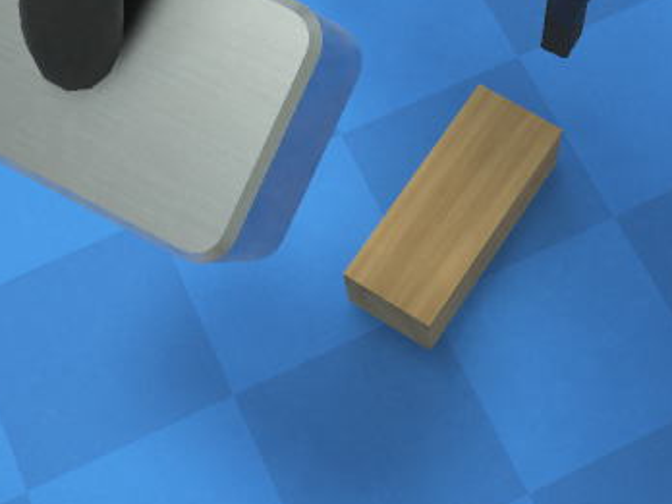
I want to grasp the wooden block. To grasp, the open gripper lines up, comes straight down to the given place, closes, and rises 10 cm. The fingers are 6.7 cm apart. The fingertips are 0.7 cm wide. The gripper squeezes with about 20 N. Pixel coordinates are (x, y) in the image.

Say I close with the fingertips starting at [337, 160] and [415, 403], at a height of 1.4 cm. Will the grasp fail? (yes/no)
yes
